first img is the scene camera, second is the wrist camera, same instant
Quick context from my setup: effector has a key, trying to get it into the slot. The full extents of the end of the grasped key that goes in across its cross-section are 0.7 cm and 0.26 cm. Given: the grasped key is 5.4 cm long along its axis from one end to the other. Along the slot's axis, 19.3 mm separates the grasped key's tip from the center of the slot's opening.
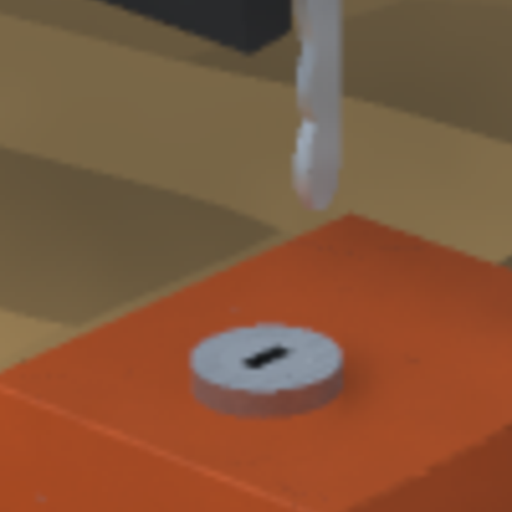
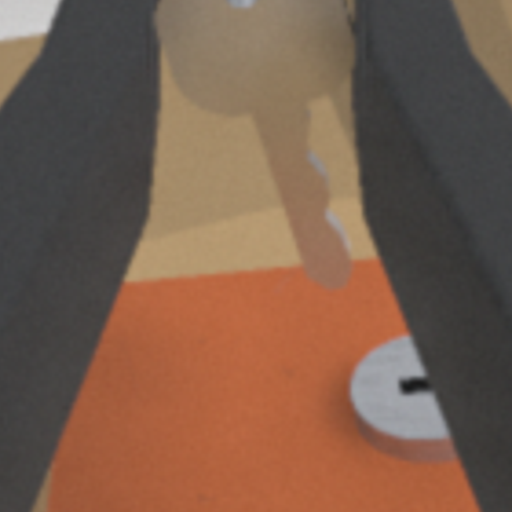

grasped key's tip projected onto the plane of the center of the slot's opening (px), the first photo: [317, 333]
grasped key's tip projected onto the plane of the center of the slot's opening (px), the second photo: [350, 391]
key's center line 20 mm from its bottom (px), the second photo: [301, 170]
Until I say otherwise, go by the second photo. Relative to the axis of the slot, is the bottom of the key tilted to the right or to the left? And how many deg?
8° right
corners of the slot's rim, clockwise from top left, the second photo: [398, 378], [454, 373], [457, 390], [400, 395]
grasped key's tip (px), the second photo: [337, 281]
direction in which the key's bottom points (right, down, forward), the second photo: [0.25, 0.78, 0.58]
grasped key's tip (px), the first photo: [315, 208]
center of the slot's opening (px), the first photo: [266, 357]
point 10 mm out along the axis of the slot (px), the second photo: [422, 328]
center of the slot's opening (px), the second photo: [427, 384]
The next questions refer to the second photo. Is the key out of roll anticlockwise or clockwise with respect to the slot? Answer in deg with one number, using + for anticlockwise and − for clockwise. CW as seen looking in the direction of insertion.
0
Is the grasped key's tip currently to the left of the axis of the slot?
yes
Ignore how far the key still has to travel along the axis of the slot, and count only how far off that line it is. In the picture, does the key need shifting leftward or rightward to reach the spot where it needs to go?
It needs shifting rightward.
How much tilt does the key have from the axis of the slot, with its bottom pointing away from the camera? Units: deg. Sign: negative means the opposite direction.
5
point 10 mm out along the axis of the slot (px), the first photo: [264, 292]
